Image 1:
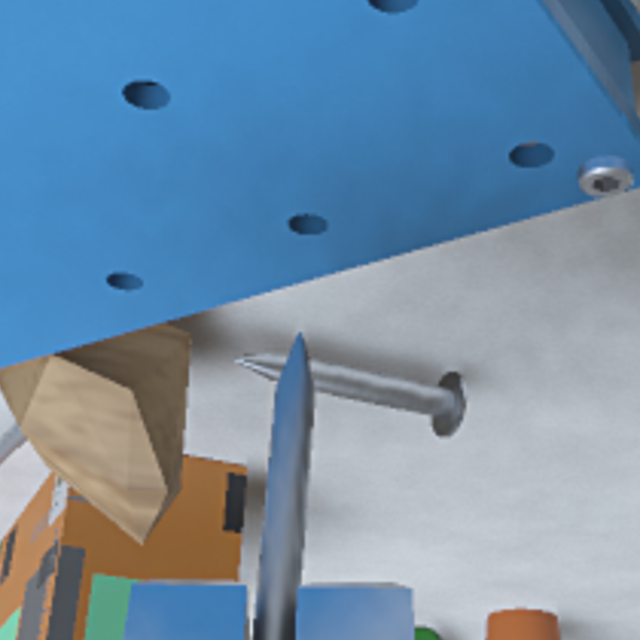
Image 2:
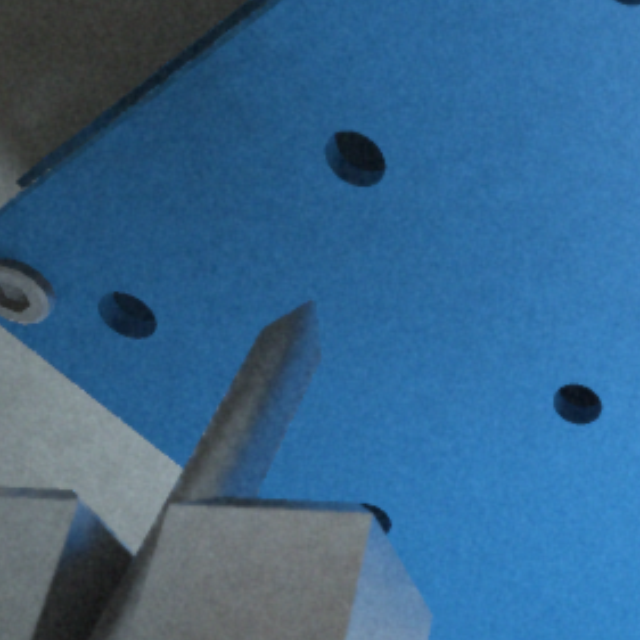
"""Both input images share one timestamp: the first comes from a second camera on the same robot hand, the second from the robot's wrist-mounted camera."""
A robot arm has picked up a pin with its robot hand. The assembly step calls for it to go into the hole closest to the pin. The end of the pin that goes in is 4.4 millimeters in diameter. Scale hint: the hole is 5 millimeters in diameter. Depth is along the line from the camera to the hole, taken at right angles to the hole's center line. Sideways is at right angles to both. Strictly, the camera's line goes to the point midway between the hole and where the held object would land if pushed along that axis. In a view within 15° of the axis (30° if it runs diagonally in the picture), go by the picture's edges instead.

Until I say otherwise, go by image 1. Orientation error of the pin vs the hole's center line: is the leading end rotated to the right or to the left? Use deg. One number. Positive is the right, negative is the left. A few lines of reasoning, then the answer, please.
Leading end at [300, 334]
30 mm back along its center line: [277, 607]
If it were straight, that would be at [284, 608]
The difference has a component of 7.2 px to the left
At about 10.15 px/mm, that's 7.2 / 10.15 = 0.7 mm
Its back end leans asin(0.7 / 30) = 1° that way, so its leading end points to the right
Final answer: 1
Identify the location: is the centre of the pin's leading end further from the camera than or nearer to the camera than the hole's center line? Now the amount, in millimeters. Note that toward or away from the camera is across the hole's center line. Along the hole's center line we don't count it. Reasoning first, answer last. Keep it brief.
Image 1: leading end at [300, 334], hole at [307, 224]
Image 2: leading end at [312, 303], hole at [355, 159]
Let g be the gap along the axis, d the offset away from image 1's camera, and s the offset to the right in image 1
s ≈ -0.1 mm
In image 1 it looks 12.1 mm out along the axis: 0.86 g + 0.52 d = 12.1
In image 2 it looks 11.4 mm out along the axis: 0.5 g - 0.7 d + 0.51 s = 11.4
Solving: g = 16.7 mm, d = -4.4 mm
Final answer: 4.4 mm nearer
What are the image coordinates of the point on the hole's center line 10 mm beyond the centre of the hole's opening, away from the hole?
[303, 297]
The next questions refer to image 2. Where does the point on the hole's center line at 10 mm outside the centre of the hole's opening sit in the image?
[323, 211]
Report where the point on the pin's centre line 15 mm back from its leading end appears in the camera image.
[256, 412]
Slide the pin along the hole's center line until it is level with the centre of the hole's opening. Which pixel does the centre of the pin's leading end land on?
[366, 208]
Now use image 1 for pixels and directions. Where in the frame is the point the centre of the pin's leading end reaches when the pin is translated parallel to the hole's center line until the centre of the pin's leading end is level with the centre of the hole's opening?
[307, 205]
